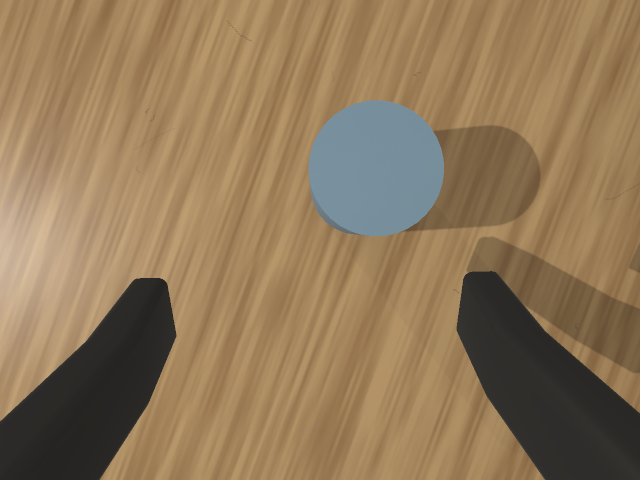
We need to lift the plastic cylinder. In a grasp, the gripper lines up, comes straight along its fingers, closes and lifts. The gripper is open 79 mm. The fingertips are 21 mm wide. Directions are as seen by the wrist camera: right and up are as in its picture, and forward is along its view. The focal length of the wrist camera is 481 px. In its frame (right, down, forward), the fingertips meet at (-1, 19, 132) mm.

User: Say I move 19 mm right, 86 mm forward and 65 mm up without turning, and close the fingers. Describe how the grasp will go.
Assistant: It's held firmly, and lifts cleanly.

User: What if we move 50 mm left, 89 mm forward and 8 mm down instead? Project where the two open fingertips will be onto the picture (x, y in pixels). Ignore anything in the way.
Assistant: (121, 298) and (294, 295)

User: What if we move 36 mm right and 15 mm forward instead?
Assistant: (304, 303) and (561, 297)

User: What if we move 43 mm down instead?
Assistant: (172, 465) and (459, 459)
